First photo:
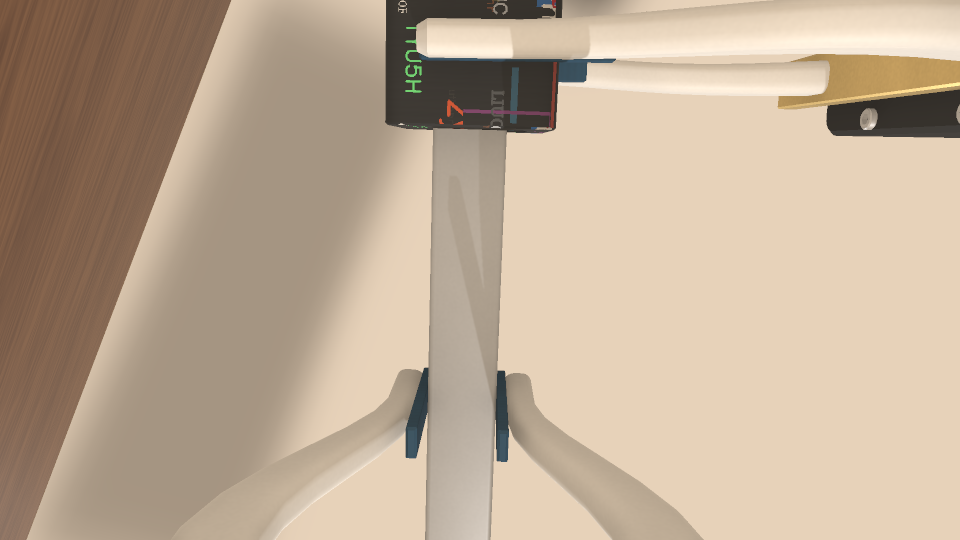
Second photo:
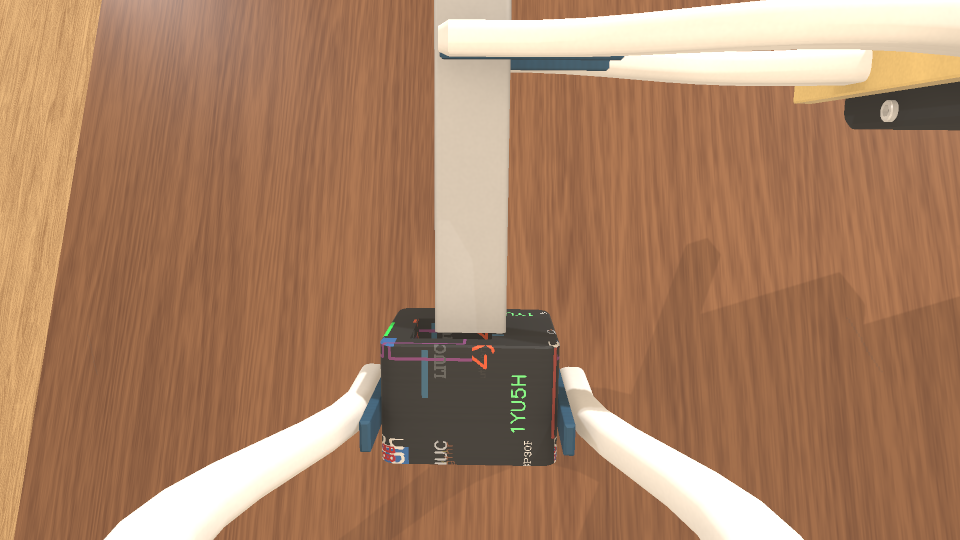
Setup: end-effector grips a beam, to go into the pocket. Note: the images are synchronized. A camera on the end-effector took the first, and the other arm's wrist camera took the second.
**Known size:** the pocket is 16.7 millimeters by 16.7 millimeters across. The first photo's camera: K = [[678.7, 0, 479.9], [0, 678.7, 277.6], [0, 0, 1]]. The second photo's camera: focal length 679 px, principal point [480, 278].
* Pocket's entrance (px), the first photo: [487, 130]
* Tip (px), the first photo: [470, 130]
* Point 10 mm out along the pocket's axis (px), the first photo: [485, 176]
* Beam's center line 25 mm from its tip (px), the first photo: [467, 246]
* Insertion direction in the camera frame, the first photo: [0.03, -0.98, -0.19]
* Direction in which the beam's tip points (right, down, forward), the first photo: [0.03, -0.98, -0.19]
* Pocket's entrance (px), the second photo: [453, 328]
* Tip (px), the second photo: [471, 323]
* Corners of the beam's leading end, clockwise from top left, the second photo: [440, 315], [504, 316], [506, 333], [434, 332]
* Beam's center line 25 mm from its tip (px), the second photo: [472, 210]
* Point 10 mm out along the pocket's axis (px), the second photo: [453, 282]
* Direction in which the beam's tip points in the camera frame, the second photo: [-0.01, 0.98, 0.18]
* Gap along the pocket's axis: 0.0 cm
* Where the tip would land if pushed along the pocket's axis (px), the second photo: [471, 324]
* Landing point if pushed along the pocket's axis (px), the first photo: [470, 129]

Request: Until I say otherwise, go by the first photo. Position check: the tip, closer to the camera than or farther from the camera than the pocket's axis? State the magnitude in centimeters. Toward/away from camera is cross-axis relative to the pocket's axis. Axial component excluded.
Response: 0.4 cm closer

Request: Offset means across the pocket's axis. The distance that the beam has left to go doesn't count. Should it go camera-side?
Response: No.
